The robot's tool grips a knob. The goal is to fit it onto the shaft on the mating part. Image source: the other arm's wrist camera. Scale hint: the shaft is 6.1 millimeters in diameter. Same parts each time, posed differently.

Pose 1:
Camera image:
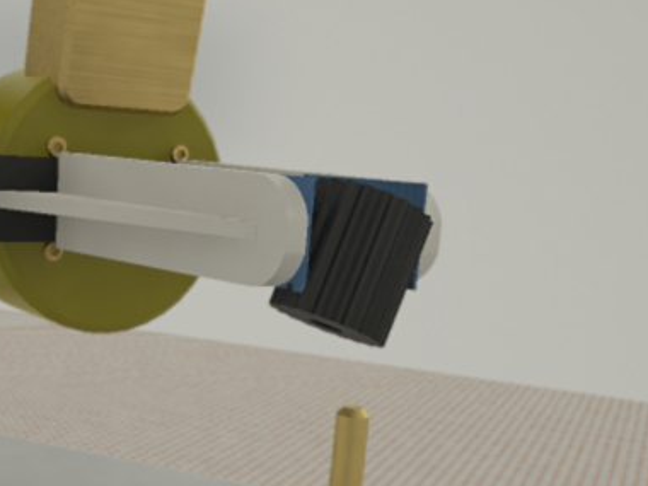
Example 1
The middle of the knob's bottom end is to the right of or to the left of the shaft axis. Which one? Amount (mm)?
left, 6.3 mm
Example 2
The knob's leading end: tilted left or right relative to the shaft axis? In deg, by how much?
left, 16°
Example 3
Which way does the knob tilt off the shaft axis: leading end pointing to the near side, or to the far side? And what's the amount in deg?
near side, 15°
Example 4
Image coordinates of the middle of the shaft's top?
(353, 406)
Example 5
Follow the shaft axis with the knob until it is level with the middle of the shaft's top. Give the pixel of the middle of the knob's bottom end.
(318, 402)
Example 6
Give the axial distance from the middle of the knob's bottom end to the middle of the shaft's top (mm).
14.0 mm

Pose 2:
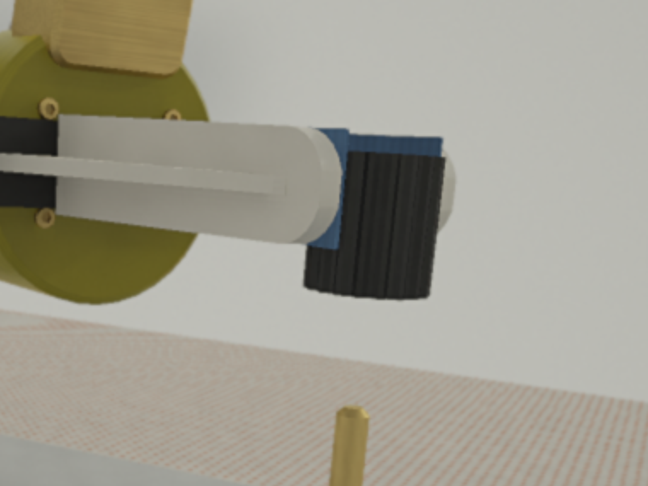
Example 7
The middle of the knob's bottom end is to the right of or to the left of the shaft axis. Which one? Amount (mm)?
0.0 mm
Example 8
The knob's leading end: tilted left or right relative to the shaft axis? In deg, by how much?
0°
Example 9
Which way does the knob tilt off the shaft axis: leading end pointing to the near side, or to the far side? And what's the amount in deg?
0°
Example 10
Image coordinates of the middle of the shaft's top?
(353, 406)
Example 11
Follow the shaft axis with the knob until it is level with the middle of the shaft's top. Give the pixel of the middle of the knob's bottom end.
(353, 406)
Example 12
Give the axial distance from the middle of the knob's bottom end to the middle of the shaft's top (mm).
20.8 mm

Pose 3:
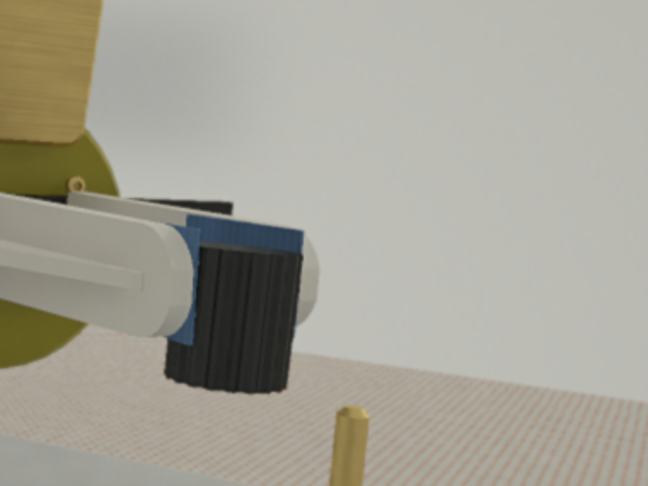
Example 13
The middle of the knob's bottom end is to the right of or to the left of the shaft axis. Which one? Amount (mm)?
left, 23.0 mm
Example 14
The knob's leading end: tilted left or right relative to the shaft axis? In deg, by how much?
left, 2°
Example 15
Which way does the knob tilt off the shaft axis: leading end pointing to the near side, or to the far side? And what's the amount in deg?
near side, 2°
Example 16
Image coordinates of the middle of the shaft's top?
(353, 406)
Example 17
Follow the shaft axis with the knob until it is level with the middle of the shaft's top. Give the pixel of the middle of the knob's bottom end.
(223, 400)
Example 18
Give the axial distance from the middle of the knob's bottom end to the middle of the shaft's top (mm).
3.5 mm

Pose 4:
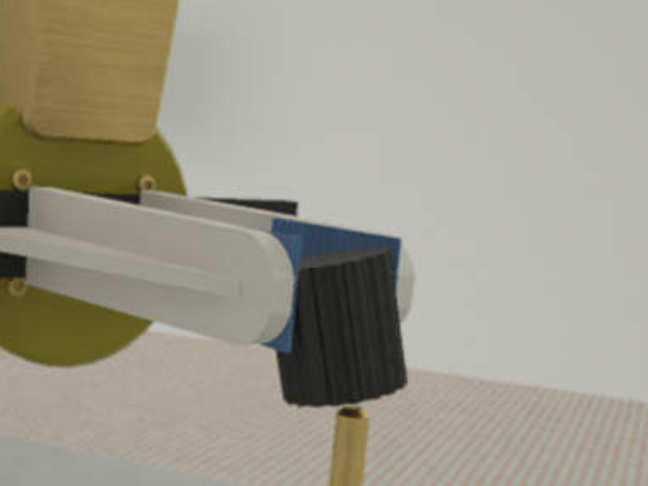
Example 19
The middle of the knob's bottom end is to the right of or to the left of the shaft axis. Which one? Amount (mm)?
left, 1.8 mm
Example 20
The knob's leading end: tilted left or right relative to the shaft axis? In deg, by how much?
right, 13°
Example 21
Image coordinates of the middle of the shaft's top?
(353, 406)
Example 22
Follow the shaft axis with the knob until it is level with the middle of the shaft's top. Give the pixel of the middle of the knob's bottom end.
(343, 407)
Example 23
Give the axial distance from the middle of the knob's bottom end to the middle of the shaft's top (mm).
3.2 mm

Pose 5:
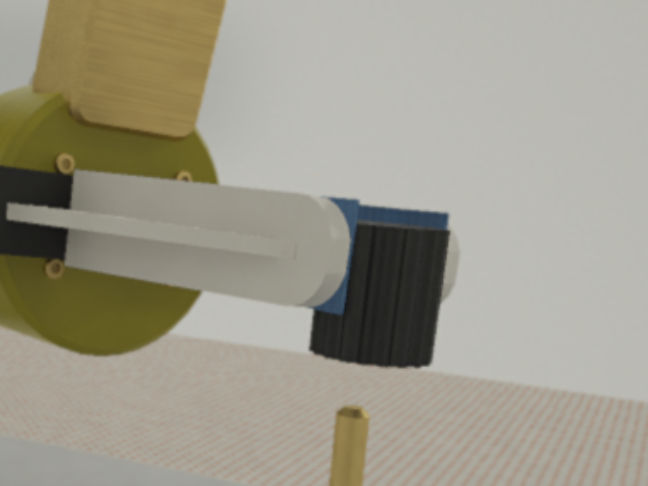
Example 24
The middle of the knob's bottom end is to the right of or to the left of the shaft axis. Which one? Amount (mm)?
right, 1.9 mm
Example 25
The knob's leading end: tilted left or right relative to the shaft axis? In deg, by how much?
left, 1°
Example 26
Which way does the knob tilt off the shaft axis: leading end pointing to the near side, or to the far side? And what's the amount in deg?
near side, 1°
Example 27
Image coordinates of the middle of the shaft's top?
(353, 406)
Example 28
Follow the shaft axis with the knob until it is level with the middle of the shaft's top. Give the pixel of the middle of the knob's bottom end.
(364, 403)
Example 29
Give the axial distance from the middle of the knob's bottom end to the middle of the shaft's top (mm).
8.8 mm

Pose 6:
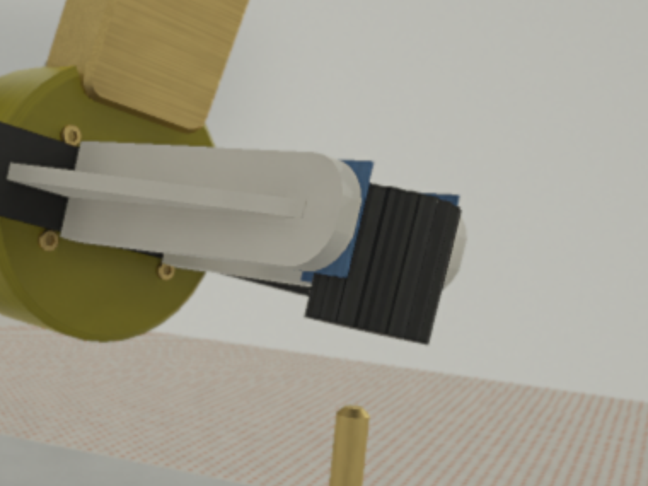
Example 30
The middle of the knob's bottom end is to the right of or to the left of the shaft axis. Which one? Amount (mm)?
right, 0.7 mm
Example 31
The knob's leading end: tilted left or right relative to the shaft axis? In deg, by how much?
left, 8°
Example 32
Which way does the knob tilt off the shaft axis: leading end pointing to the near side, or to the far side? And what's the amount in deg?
near side, 10°
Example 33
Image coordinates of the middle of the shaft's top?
(353, 406)
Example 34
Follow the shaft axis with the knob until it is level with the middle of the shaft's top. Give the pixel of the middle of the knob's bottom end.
(357, 410)
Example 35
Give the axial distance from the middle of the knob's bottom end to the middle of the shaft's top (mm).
14.2 mm

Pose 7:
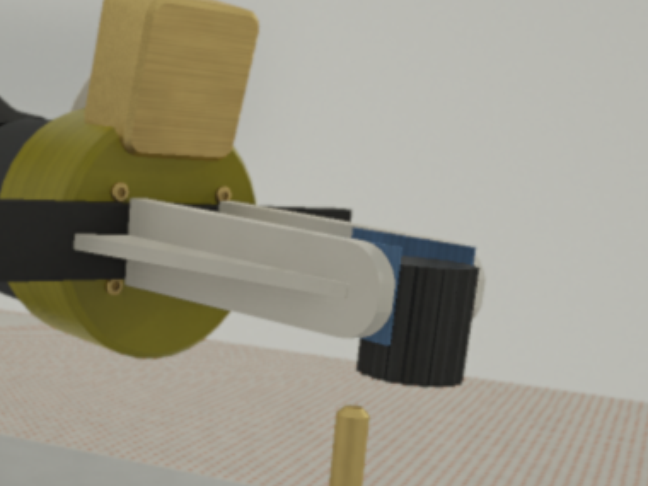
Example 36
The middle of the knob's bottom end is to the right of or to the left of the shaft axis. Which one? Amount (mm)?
right, 9.7 mm
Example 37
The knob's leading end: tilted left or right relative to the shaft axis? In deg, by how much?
left, 1°
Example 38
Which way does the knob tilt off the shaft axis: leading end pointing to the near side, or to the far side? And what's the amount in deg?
0°
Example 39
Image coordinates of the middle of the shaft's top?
(353, 406)
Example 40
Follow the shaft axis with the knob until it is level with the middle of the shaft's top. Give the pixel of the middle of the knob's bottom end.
(408, 377)
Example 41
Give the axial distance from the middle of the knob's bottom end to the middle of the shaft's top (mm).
0.4 mm

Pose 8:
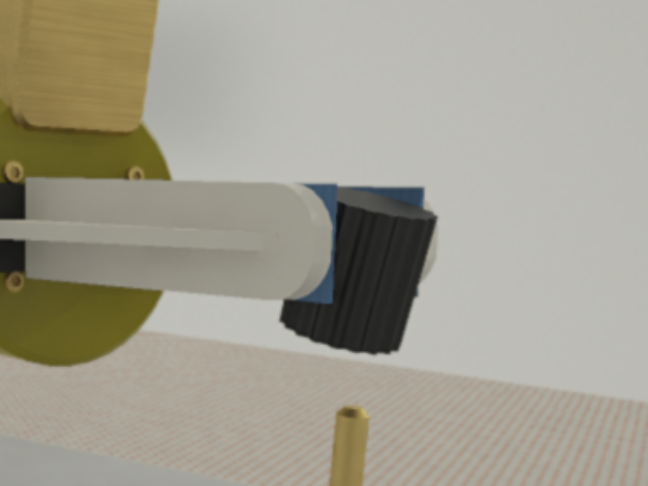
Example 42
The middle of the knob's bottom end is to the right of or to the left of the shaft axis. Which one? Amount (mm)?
left, 3.8 mm
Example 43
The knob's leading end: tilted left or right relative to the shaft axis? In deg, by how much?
left, 9°
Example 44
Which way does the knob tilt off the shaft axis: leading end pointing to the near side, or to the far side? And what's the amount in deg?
far side, 6°
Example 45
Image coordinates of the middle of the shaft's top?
(353, 406)
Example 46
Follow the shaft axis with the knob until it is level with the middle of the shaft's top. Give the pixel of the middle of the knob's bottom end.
(332, 404)
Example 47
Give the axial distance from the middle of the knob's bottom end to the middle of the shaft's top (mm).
13.1 mm
